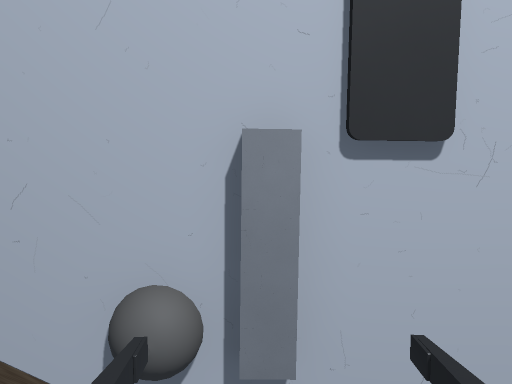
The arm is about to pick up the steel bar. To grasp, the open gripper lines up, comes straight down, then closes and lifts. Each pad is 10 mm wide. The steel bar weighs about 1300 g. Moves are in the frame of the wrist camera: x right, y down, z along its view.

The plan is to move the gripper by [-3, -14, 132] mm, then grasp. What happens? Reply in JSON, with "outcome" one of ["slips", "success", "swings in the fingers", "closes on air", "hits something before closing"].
{"outcome": "closes on air"}

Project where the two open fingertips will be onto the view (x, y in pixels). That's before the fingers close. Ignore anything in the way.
[192, 256] and [336, 255]

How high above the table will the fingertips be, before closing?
30 mm
